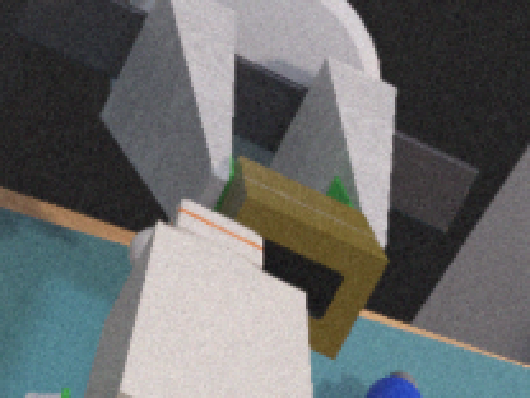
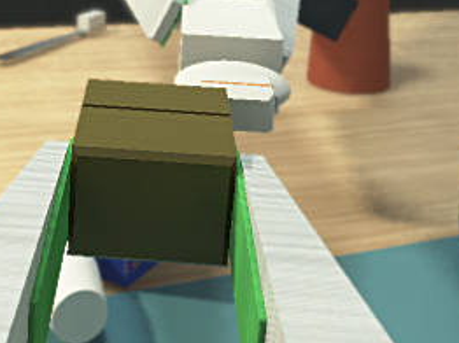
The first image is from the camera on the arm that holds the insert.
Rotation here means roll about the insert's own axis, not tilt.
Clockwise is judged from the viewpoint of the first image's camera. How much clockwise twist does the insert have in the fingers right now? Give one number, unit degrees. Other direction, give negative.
24
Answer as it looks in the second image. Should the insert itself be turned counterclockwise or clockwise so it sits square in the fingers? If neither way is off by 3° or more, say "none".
Clockwise
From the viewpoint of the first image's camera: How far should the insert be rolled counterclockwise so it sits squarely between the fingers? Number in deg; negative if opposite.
24
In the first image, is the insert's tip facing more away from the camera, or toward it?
Away
